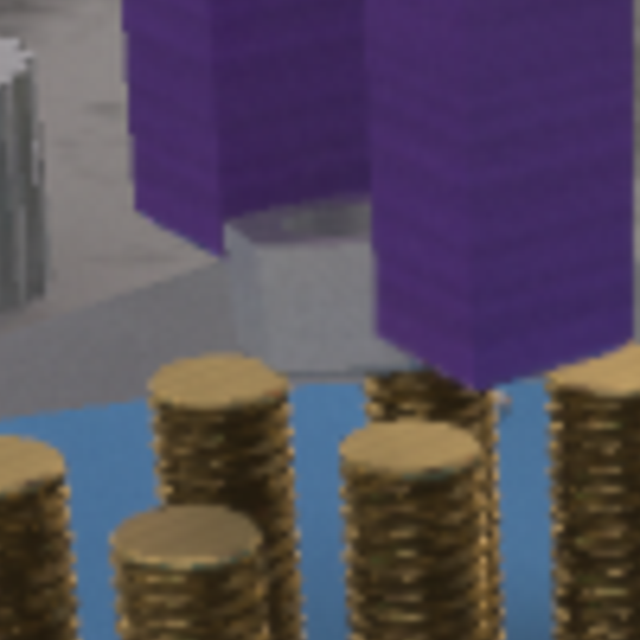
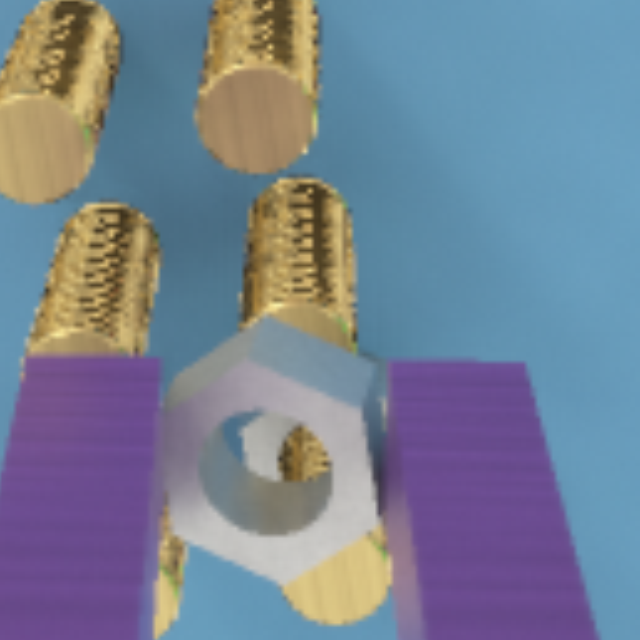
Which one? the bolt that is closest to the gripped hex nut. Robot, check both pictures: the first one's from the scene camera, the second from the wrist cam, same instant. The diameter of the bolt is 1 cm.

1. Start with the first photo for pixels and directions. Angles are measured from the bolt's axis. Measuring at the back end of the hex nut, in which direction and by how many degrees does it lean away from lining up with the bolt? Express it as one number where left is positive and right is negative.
+3°

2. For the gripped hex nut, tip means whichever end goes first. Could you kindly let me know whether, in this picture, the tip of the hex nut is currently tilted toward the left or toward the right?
The tip is tilted toward the right.

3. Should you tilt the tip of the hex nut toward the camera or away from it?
away

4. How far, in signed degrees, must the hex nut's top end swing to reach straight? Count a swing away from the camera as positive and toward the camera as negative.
-8°

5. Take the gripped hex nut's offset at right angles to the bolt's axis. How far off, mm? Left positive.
2.3 mm

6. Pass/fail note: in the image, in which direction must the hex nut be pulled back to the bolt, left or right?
Right
